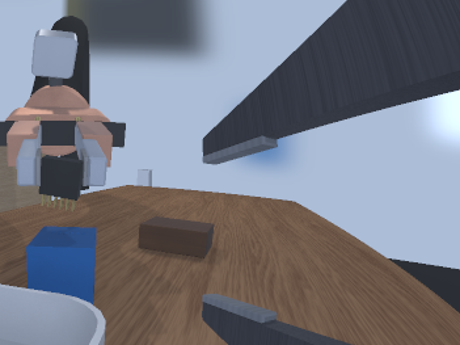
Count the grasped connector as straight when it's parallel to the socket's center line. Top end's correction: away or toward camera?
away

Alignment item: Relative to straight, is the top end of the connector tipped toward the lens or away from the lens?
The top end is tipped 13° toward the lens.

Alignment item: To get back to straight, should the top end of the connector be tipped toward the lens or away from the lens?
The top end should be tipped 13° away from the lens.

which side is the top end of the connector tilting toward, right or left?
right

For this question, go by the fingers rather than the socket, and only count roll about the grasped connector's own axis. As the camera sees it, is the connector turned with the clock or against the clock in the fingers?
with

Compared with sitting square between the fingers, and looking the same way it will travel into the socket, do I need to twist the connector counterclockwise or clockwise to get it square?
counterclockwise

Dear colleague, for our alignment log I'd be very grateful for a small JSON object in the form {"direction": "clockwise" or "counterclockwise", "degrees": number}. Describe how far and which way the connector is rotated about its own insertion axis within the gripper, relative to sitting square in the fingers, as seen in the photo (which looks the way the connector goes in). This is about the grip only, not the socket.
{"direction": "clockwise", "degrees": 17}

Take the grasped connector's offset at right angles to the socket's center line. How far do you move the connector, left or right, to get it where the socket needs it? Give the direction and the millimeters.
6.0 mm right

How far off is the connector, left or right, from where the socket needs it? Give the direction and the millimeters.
6.0 mm left
